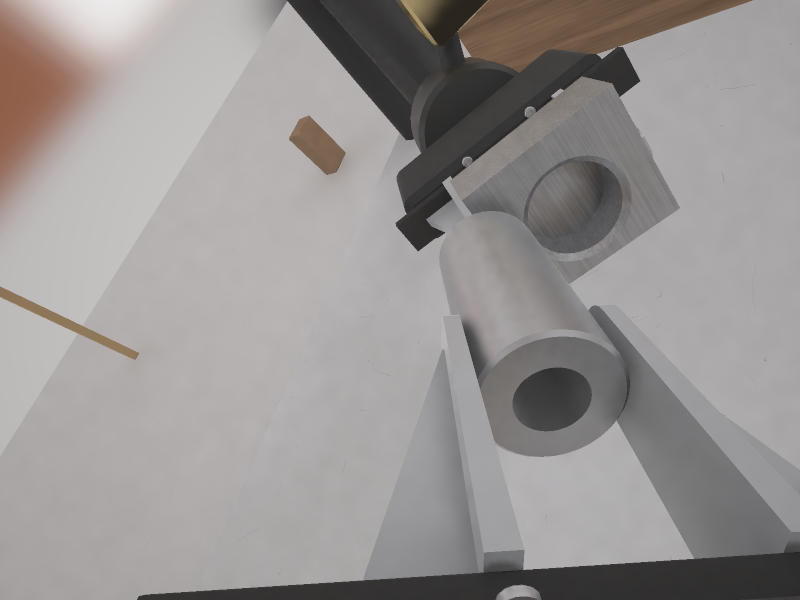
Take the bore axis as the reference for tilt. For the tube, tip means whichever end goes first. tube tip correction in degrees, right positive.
-3
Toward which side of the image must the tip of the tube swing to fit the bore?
Left
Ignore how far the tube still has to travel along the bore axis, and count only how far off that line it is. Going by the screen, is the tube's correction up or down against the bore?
The correction is up on the screen.
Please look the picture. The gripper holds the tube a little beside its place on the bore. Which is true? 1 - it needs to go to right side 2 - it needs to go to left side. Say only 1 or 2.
1
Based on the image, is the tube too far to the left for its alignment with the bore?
Yes
